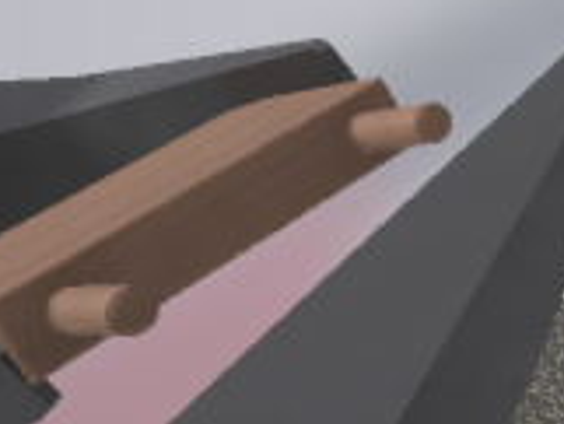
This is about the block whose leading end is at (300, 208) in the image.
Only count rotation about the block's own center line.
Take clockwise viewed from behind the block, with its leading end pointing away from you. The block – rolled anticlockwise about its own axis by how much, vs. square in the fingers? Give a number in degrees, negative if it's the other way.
10
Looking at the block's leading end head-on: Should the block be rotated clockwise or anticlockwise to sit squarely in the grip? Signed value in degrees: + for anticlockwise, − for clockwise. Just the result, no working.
10
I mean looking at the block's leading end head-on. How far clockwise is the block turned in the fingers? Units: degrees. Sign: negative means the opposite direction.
10
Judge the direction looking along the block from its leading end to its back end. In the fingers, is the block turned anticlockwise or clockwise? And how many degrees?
Clockwise, 10 degrees
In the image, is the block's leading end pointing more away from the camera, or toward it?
Toward
